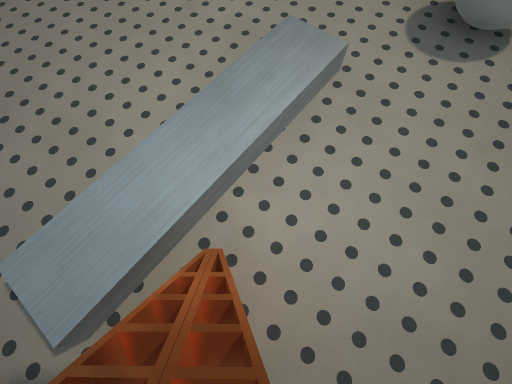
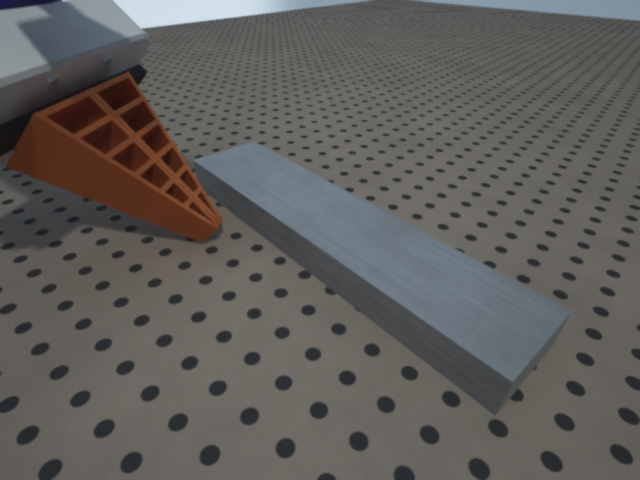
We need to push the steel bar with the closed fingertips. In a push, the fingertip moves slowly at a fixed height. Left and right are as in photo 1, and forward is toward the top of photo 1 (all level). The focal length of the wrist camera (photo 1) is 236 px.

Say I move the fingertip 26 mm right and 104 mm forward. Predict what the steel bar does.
It slides, and turns counterclockwise by about 15° (seen from above).

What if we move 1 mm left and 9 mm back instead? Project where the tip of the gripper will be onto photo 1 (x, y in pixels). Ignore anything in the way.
(210, 282)

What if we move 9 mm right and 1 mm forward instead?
(235, 259)

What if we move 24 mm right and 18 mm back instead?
(269, 304)
